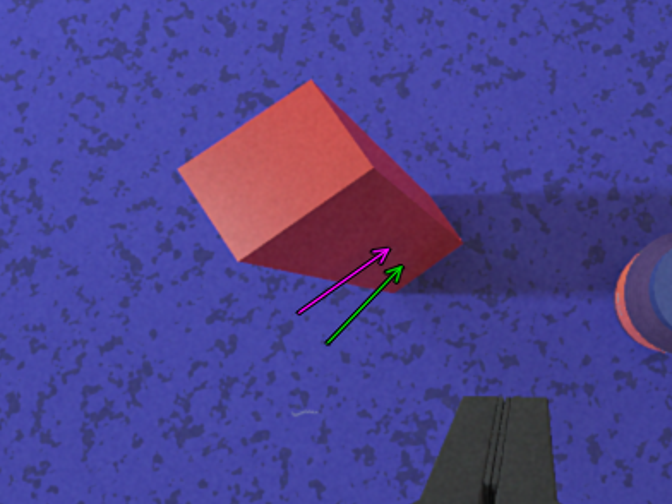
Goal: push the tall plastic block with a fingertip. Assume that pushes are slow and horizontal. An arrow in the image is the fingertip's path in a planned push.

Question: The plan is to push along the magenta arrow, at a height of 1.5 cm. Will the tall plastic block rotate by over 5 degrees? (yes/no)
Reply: no

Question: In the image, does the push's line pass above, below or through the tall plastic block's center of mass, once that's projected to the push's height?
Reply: Through it

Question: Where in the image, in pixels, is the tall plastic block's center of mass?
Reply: (364, 217)

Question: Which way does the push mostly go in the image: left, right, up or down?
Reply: right
